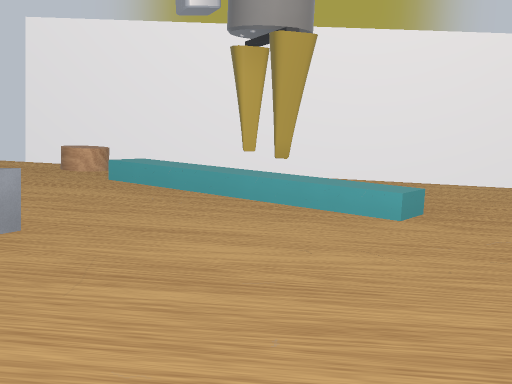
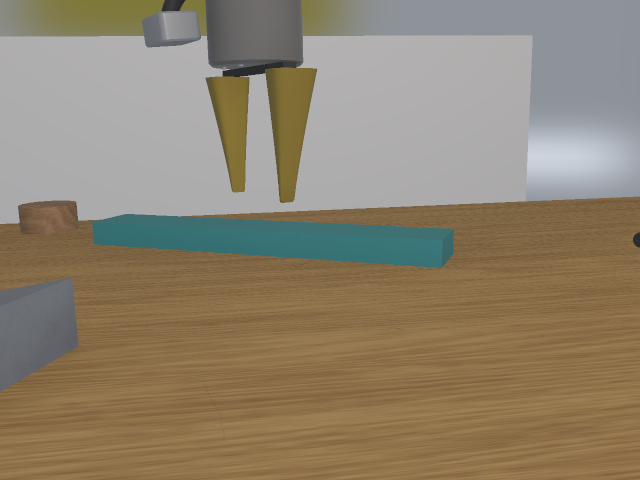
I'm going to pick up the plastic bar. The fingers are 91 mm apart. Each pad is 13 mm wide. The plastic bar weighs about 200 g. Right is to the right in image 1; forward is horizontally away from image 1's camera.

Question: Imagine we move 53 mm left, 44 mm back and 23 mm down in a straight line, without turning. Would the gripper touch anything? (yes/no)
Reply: yes
